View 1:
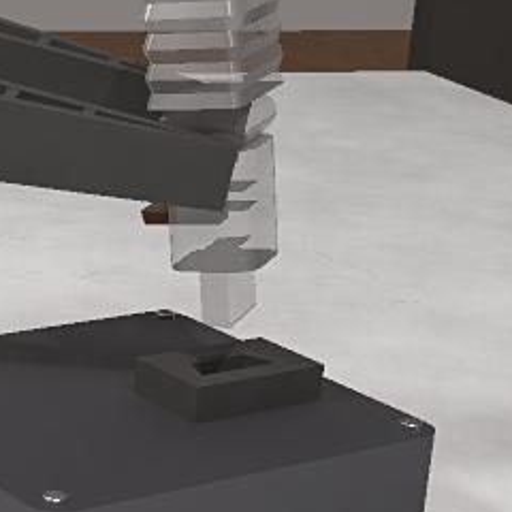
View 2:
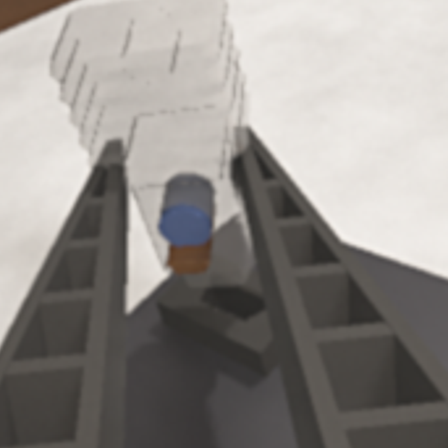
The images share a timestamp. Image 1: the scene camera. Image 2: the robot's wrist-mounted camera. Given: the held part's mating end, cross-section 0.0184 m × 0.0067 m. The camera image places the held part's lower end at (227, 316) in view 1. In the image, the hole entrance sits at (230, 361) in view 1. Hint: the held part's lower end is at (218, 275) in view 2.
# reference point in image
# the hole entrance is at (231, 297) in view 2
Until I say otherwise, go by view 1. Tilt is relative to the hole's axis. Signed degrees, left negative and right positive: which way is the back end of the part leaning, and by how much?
-8°
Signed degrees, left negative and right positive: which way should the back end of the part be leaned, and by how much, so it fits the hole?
+8°
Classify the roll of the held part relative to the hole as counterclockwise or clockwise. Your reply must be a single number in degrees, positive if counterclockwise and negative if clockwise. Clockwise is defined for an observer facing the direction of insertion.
34
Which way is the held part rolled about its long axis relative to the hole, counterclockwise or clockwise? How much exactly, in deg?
counterclockwise, 34°
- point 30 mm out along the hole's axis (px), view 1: (244, 220)
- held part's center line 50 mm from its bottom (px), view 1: (215, 73)
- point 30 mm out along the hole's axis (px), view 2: (204, 199)
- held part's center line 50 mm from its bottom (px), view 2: (164, 113)
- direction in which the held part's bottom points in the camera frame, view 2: [0.23, 0.77, 0.59]
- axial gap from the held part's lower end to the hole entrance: 0.90 cm
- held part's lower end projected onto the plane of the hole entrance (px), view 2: (225, 303)
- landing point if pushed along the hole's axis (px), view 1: (224, 358)
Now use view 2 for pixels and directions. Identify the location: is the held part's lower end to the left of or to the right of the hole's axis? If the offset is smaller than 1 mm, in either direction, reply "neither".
left
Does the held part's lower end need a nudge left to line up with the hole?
no
